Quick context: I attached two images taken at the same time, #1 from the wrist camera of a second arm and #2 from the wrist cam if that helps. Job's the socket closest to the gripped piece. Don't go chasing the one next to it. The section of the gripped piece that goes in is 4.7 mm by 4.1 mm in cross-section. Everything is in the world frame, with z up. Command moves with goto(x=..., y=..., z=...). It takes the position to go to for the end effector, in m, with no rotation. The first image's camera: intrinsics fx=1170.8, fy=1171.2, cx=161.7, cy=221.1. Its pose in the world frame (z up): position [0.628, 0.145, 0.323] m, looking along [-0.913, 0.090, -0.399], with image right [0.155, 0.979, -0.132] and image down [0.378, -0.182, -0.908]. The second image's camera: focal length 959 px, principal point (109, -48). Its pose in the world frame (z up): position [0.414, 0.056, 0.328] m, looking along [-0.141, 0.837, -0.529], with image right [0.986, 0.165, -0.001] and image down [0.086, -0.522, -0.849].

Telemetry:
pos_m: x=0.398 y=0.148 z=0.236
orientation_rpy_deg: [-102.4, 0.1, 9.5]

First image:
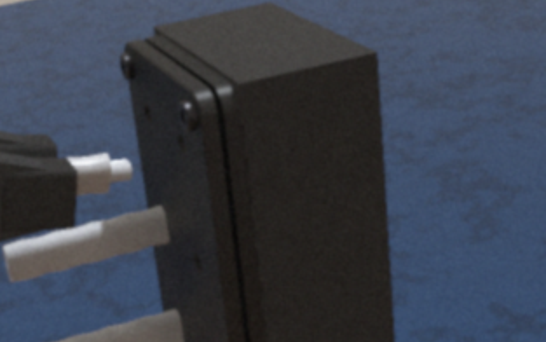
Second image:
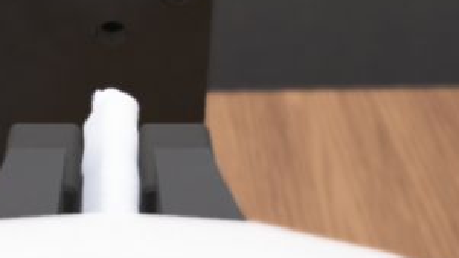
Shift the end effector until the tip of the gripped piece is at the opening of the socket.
goto(x=0.396, y=0.160, z=0.239)
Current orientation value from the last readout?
[-102.4, 0.1, 9.5]
